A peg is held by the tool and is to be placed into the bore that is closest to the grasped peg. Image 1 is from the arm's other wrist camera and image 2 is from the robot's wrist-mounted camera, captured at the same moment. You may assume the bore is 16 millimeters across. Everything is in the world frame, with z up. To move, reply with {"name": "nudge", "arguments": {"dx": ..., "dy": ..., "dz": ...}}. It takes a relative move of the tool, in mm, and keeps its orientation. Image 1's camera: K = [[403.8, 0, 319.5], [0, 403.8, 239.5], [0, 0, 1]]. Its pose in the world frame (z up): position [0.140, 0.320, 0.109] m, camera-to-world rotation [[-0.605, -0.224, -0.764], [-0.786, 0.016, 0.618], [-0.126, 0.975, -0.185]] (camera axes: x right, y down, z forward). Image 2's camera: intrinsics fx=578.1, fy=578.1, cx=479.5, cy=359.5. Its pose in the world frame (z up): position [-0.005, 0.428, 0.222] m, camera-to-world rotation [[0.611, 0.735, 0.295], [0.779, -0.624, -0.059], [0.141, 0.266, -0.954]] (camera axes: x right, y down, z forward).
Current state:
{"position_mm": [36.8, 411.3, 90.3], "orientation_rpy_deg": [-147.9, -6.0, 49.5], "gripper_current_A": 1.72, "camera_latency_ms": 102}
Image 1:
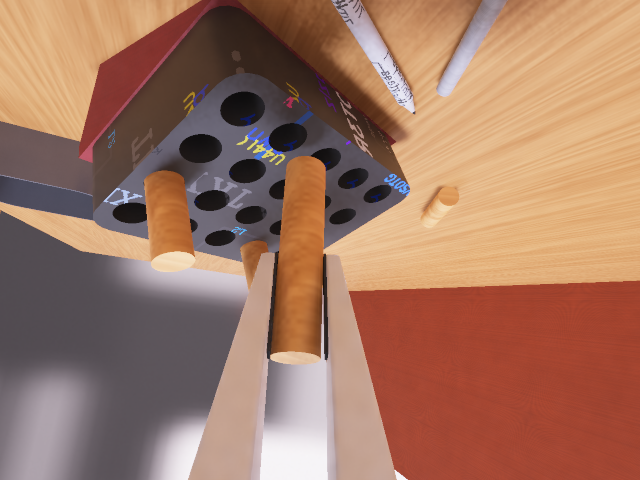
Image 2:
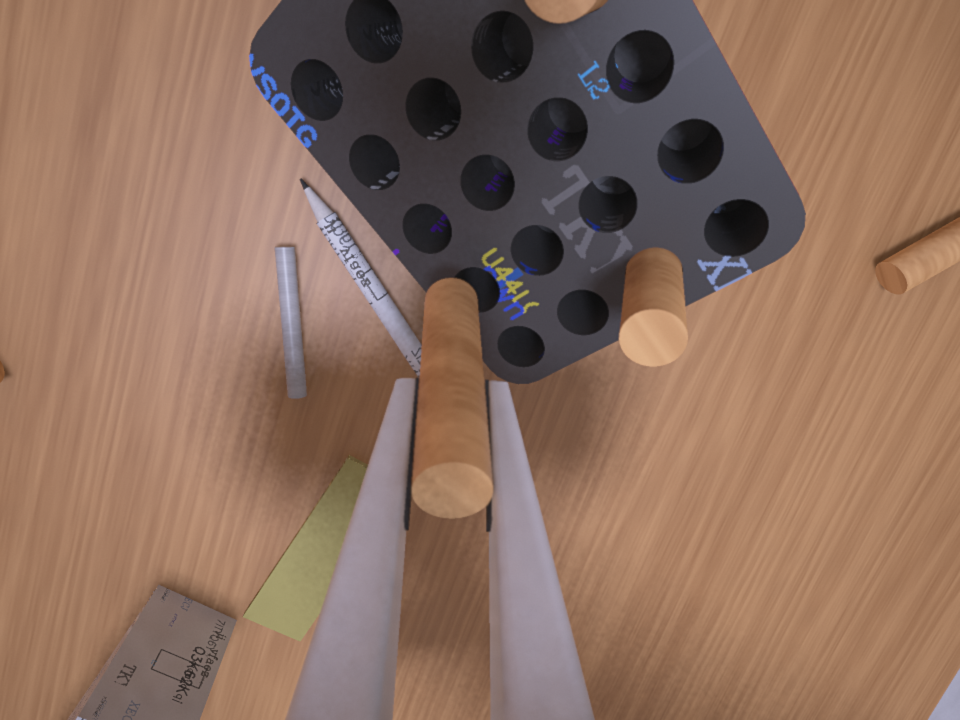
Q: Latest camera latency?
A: 102 ms
